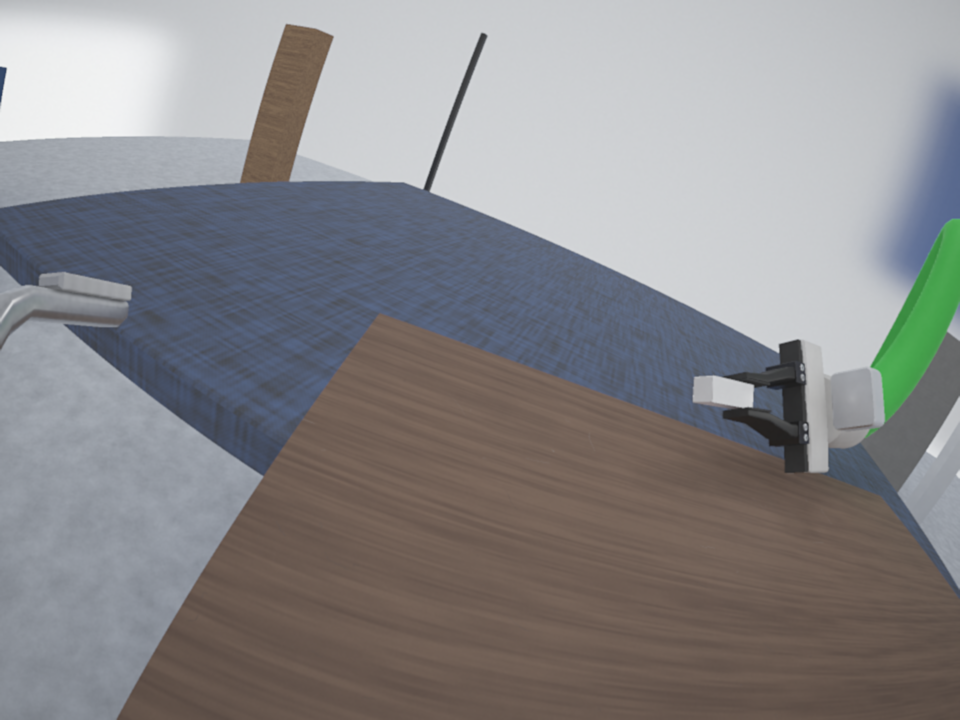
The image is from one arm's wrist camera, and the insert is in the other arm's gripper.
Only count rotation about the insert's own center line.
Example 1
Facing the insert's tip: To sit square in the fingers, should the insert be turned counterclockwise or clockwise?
counterclockwise
